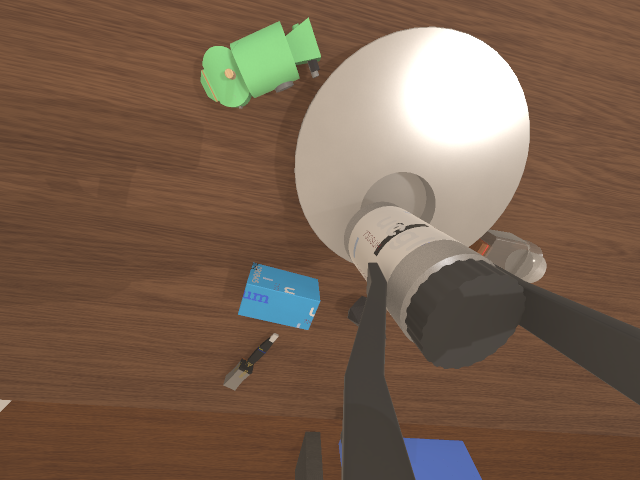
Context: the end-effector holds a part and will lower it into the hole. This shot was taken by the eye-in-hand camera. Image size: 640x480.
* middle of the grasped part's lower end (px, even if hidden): (376, 234)
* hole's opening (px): (397, 210)
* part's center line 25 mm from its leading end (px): (392, 249)
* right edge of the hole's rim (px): (435, 209)
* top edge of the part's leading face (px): (378, 203)
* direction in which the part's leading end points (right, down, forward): [-0.22, -0.39, 0.89]
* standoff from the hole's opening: 6.0 mm
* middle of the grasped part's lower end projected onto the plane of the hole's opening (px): (374, 231)

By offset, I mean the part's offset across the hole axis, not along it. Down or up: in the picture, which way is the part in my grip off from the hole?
down

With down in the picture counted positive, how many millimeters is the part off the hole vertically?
15.4 mm

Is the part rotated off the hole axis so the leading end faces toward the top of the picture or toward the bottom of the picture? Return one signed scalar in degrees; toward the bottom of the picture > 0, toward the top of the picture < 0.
1

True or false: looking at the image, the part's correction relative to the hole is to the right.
True

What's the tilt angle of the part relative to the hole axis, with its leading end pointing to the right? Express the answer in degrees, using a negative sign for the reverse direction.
-9
